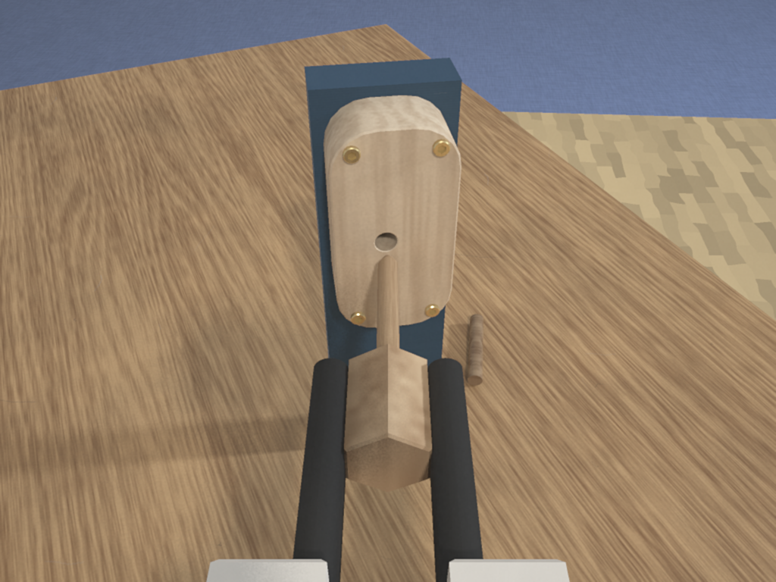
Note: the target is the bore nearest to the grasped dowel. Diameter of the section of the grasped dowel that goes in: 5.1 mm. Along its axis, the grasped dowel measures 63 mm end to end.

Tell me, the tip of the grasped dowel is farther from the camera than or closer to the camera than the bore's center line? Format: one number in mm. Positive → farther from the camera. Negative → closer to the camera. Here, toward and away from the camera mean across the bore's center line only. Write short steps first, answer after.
Tip at x=387, y=257, bore at x=386, y=242
Gap along the axis ≈ 2.5 mm
Pushed straight in, it lands at x=386, y=251
Its miss has a component of 9.5 px farther from the camera
Scale that way ≈ 3.04 px/mm
Offset = 9.5 / 3.04 = 3.1 mm
Answer: 3.1

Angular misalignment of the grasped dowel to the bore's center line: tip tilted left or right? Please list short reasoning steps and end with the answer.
Tip at x=387, y=257
50 mm back along its center line: x=387, y=410
If it were straight, that would be at x=424, y=407
The difference has a component of 35.9 px left
At about 4.9 px/mm, that's 35.9 / 4.9 = 7.3 mm
Its back end leans asin(7.3 / 50) = 8° that way, so its tip points right
Answer: right
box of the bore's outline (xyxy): [375, 233, 397, 251]
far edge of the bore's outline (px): x=388, y=250
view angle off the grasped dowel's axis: 38°
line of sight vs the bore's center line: 38°
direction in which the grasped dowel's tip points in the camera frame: [0.00, -0.66, 0.75]
